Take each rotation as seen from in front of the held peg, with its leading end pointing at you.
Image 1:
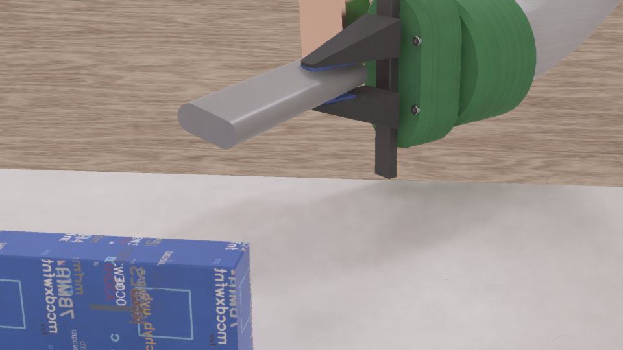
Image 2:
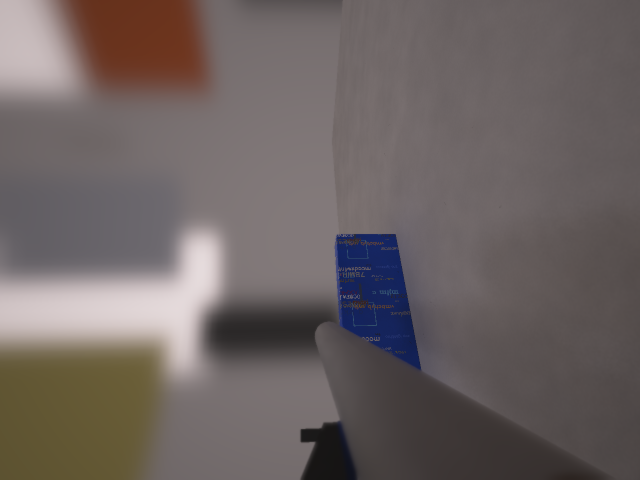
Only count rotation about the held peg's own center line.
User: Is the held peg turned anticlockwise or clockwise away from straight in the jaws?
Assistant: clockwise
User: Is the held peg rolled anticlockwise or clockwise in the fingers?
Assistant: clockwise
